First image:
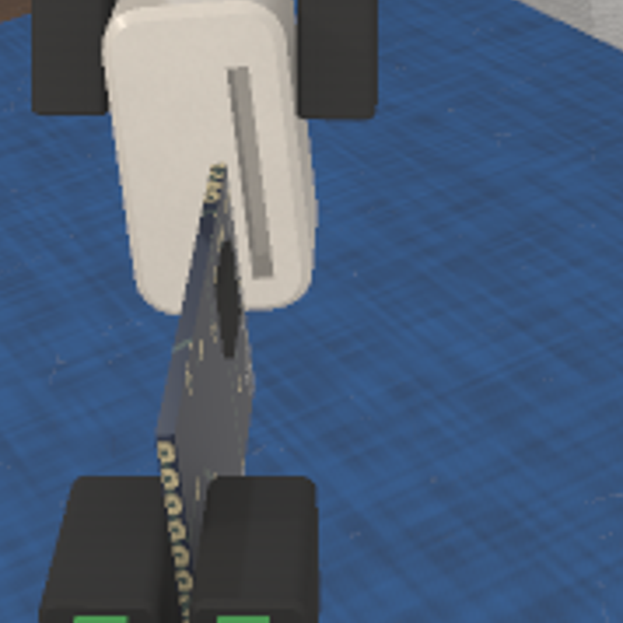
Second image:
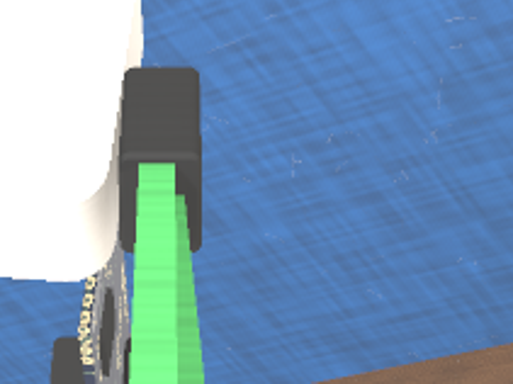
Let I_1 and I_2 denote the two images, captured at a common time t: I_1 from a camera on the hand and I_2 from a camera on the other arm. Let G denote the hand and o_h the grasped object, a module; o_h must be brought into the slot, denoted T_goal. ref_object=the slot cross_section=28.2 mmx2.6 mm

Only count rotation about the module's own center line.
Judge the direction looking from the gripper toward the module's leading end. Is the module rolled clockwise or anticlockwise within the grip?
Anticlockwise
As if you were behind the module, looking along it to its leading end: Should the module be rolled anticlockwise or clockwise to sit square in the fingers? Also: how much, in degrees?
Clockwise, 4°
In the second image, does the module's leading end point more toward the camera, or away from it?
Toward
